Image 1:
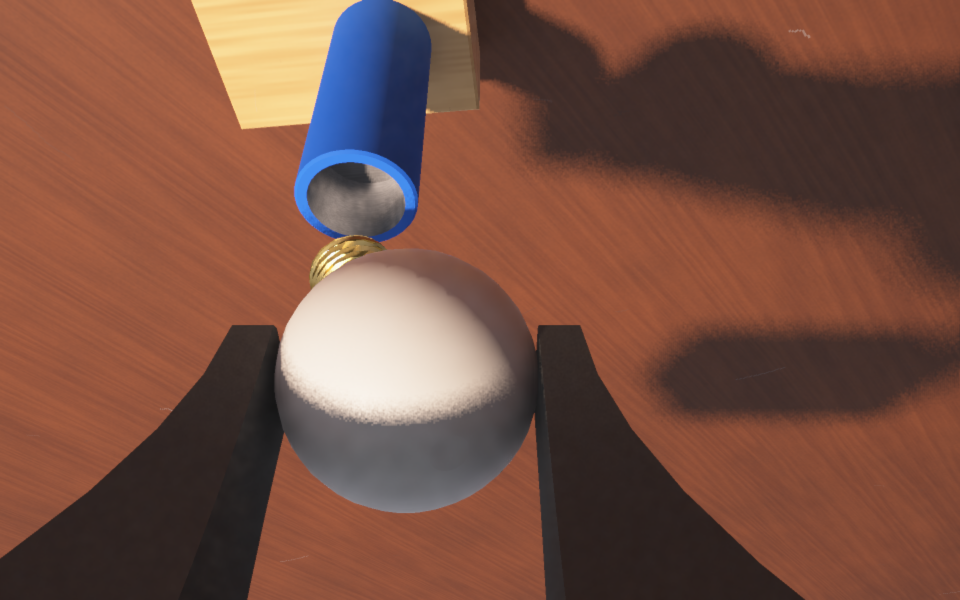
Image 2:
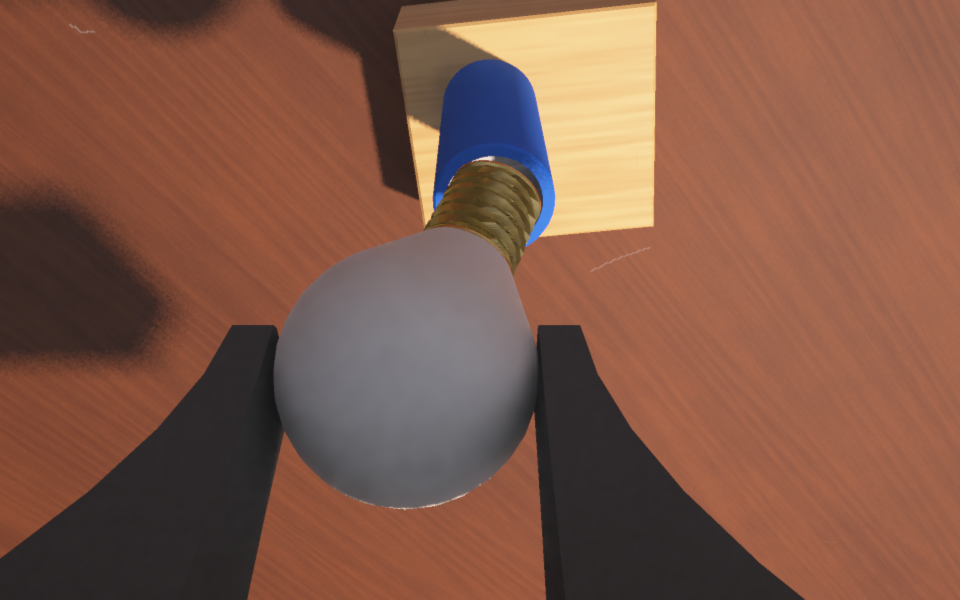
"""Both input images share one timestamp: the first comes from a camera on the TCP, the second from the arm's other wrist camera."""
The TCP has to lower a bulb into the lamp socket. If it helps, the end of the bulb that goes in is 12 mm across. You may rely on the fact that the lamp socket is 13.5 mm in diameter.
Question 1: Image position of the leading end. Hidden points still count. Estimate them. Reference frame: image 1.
(352, 274)
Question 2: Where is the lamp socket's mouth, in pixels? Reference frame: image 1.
(356, 201)
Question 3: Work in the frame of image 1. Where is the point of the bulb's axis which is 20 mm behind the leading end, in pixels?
(389, 343)
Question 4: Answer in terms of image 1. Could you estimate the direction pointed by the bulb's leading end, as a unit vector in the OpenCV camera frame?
[-0.35, -0.42, 0.84]
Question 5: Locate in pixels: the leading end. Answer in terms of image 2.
(497, 194)
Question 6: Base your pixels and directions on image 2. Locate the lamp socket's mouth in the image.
(494, 202)
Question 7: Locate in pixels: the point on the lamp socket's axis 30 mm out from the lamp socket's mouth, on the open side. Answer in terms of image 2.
(499, 324)
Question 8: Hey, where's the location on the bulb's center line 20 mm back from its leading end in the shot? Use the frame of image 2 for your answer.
(436, 317)
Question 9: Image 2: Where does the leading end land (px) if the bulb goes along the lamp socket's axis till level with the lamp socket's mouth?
(496, 166)
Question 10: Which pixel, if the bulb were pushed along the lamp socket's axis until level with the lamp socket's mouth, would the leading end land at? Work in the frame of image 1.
(359, 229)
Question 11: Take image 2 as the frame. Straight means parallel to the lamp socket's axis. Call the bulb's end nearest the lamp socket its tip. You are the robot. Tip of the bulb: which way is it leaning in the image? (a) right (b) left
a
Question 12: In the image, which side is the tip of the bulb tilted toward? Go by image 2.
Right
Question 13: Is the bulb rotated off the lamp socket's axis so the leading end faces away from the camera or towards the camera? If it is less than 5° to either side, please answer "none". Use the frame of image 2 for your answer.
Towards
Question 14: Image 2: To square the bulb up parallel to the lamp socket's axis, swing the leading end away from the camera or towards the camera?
Away
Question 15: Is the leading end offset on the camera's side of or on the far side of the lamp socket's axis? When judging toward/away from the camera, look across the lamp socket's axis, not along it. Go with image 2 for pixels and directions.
Camera's side
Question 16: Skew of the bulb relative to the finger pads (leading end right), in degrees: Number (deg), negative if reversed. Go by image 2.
+20
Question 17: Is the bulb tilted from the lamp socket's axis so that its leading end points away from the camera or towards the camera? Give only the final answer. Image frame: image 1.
Away
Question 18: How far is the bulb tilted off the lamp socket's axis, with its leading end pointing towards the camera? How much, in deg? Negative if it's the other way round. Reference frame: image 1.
-25
